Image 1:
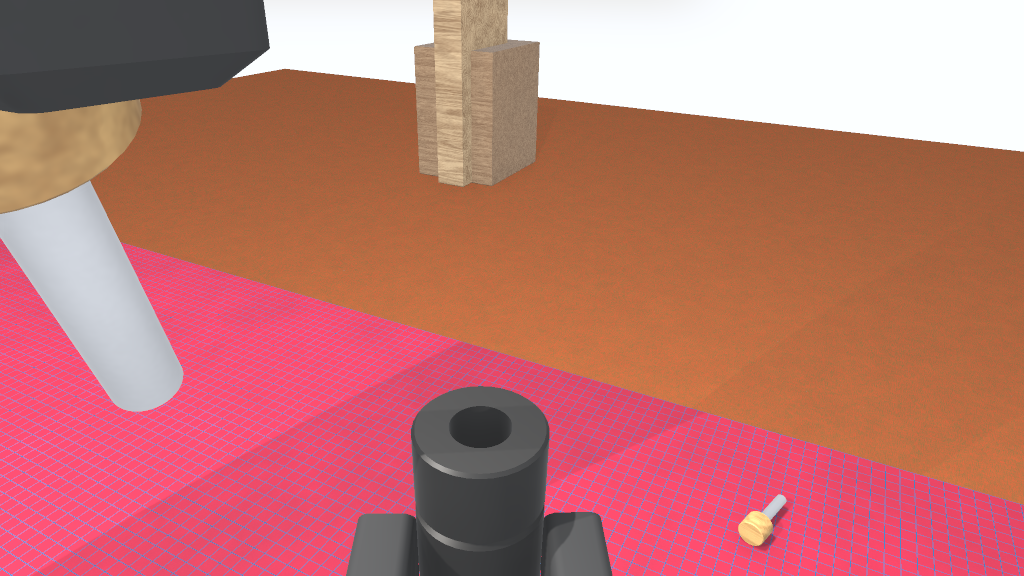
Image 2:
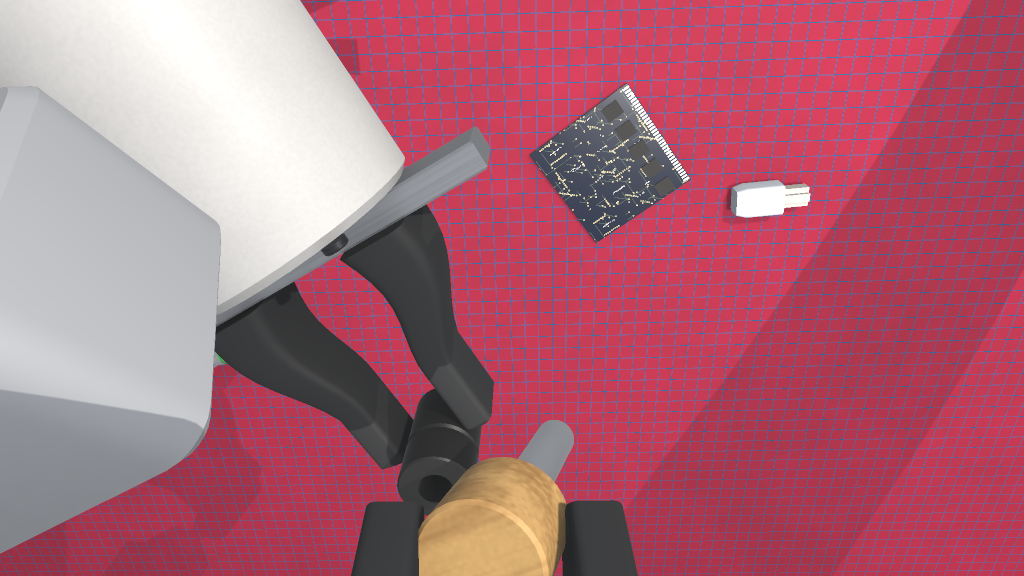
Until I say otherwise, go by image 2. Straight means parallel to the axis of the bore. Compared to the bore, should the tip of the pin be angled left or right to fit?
Left.

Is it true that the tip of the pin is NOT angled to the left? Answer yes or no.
yes

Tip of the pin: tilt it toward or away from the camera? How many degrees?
Toward, 15°

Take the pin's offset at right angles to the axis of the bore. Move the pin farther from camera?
Yes

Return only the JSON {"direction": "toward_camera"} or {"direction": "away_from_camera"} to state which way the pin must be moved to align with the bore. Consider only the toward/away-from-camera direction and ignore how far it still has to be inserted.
{"direction": "away_from_camera"}

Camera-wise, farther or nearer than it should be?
Nearer

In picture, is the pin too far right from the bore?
Yes
